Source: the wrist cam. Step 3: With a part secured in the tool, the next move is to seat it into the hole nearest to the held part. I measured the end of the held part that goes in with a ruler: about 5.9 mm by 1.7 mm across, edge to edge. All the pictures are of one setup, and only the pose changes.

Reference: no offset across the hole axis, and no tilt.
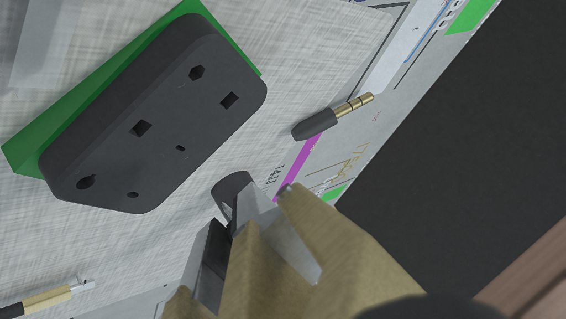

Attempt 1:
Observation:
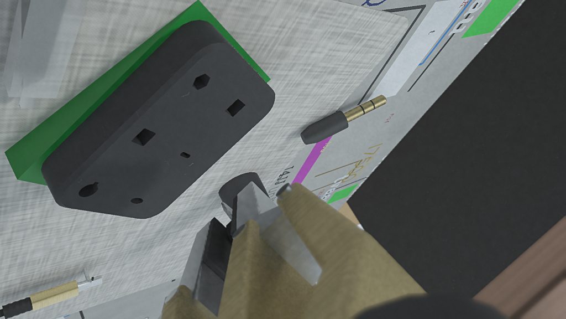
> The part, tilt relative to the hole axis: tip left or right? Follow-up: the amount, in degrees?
2° left
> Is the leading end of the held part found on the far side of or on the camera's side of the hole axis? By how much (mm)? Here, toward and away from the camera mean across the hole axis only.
1 mm to the far side

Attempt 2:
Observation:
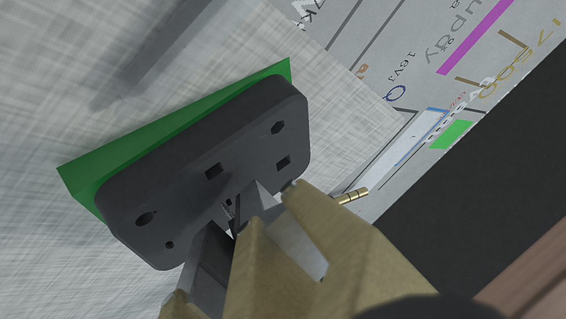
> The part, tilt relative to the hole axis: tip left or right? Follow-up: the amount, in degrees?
0°
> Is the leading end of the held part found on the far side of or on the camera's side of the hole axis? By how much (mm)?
8 mm to the camera's side

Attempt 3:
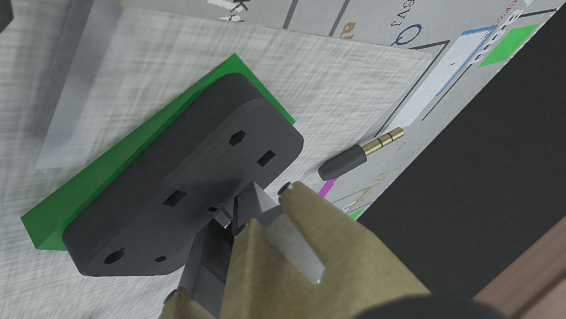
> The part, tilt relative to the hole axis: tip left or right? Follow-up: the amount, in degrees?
2° left

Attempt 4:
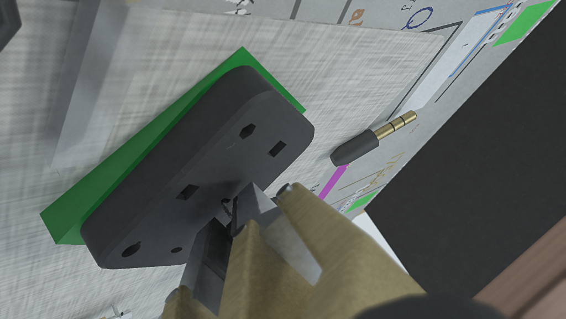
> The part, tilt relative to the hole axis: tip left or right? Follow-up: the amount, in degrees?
0°
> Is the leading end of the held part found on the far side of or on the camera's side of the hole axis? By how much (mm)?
0 mm

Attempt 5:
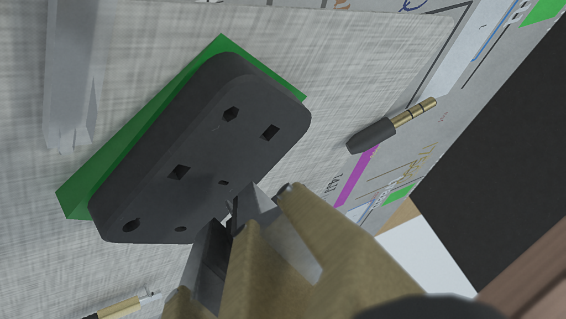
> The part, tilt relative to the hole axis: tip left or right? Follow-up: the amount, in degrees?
3° right
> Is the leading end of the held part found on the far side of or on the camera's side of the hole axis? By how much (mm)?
3 mm to the camera's side

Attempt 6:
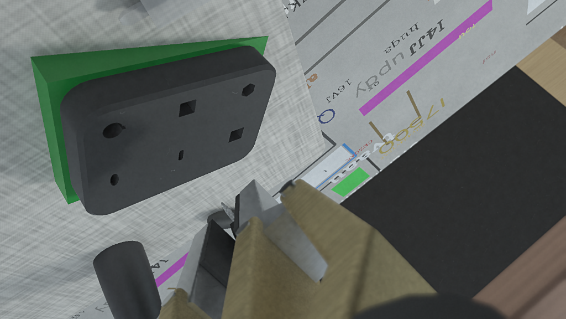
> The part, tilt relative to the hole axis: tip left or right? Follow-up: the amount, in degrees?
2° left
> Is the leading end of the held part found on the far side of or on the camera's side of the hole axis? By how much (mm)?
3 mm to the camera's side

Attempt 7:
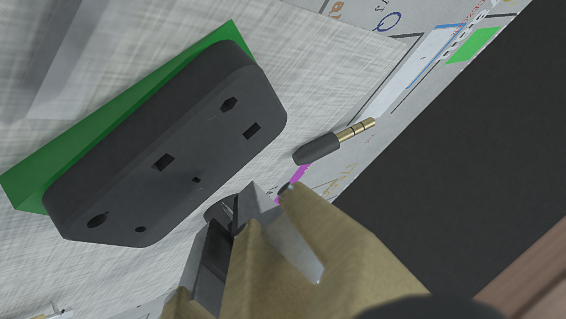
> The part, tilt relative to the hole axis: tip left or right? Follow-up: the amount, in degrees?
0°
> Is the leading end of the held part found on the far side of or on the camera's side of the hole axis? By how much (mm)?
5 mm to the far side
